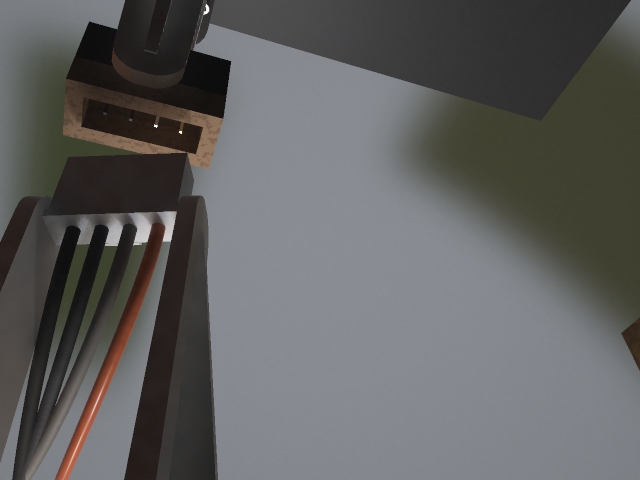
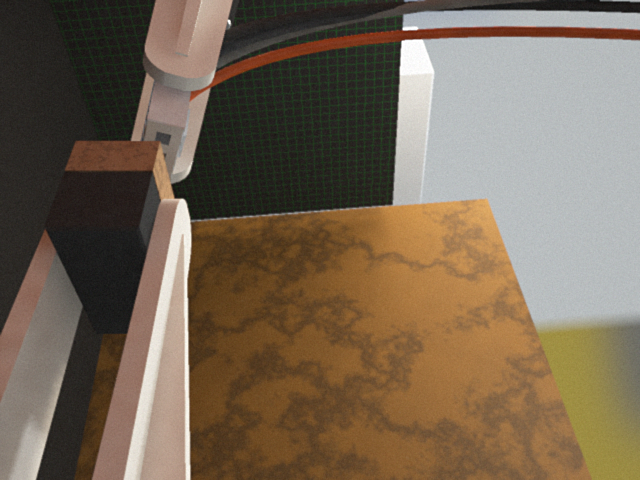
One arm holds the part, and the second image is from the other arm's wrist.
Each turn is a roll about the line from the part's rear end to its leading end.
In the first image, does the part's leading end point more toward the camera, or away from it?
away

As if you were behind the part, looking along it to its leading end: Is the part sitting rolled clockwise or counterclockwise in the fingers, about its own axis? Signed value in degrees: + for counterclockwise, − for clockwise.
2
